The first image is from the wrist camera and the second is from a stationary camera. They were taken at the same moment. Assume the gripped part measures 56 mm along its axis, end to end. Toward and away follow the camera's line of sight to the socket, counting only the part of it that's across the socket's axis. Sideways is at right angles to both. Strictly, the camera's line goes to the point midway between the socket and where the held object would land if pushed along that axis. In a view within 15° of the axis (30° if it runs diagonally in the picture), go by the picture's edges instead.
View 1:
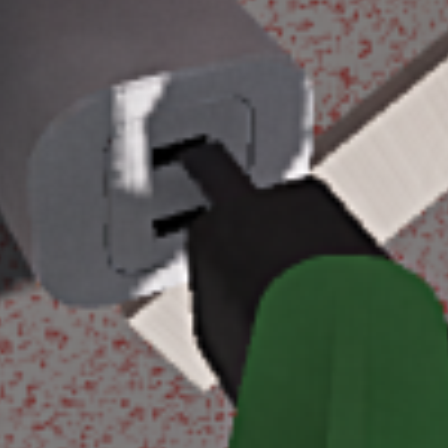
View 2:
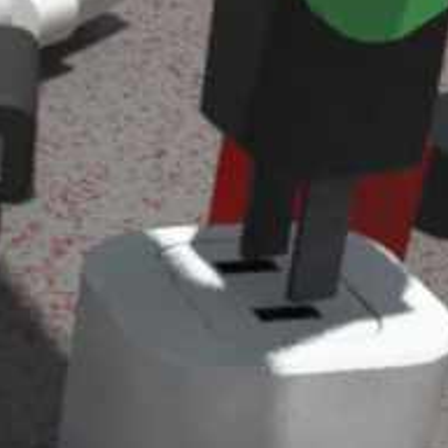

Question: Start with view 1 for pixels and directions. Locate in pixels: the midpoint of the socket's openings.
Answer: (180, 187)
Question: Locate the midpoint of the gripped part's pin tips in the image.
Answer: (201, 184)
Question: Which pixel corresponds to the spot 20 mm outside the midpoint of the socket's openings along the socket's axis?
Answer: (244, 274)
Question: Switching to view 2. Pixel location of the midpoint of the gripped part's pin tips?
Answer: (285, 277)
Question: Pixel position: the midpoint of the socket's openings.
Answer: (266, 289)
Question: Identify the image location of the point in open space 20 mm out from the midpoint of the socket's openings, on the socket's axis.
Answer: (295, 143)
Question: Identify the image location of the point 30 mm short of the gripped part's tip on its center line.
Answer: (321, 51)
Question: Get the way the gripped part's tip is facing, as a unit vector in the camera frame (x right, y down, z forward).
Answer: [0.00, 0.84, 0.54]
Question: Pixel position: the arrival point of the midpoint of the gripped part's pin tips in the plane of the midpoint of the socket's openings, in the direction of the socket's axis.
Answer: (284, 286)
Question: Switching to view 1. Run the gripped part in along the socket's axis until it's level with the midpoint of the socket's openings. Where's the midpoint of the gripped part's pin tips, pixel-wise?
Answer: (197, 179)
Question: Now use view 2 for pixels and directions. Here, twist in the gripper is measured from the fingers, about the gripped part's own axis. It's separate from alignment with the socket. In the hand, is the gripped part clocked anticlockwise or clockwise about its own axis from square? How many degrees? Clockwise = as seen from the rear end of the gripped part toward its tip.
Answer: anticlockwise, 1°
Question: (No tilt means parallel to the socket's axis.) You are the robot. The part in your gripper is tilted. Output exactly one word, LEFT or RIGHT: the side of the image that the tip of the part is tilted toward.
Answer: RIGHT
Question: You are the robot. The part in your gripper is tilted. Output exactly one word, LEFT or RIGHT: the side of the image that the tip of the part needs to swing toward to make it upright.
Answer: LEFT
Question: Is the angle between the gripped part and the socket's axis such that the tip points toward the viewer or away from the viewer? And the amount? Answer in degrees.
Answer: toward, 1°
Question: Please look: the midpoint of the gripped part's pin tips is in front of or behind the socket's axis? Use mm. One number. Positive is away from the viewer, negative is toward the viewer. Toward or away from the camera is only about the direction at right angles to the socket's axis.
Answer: 2
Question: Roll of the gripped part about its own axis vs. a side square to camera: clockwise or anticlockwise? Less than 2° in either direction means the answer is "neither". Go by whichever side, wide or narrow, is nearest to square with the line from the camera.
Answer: anticlockwise
